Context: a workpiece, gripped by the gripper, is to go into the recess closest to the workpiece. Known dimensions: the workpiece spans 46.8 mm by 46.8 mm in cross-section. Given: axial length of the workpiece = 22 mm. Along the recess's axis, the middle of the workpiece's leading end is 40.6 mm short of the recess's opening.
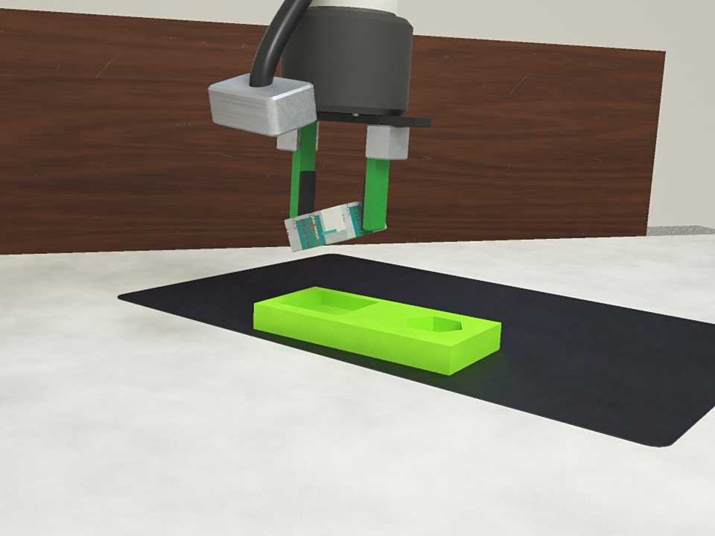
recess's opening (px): (329, 302)
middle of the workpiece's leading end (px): (340, 240)
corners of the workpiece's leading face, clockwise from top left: (293, 252), (332, 241), (385, 228), (348, 239)
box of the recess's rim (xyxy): [278, 290, 379, 315]
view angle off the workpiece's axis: 88.8°
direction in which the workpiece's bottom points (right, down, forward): [0.24, 0.97, 0.05]
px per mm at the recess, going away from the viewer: 0.4
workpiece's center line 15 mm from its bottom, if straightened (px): (340, 218)

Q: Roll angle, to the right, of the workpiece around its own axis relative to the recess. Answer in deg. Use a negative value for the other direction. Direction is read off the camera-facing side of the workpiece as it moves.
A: 0.0

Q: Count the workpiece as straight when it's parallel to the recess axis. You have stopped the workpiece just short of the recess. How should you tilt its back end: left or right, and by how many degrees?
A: Right, 16.2°

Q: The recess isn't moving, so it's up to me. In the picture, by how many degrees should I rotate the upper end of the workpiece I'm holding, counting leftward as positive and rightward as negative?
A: -16.2°

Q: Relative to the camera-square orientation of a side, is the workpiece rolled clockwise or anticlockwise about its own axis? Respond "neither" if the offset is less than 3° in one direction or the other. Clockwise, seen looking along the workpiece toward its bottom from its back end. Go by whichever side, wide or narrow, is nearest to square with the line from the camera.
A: clockwise

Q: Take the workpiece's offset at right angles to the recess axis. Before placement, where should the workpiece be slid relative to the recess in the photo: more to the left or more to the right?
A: It should be slid more to the left.

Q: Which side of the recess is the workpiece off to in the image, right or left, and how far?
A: Right, 5.5 mm

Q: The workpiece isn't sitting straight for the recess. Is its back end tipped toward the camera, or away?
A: Away

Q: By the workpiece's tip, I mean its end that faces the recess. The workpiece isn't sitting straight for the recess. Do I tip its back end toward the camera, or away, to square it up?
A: Toward

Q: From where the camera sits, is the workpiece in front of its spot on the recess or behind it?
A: behind
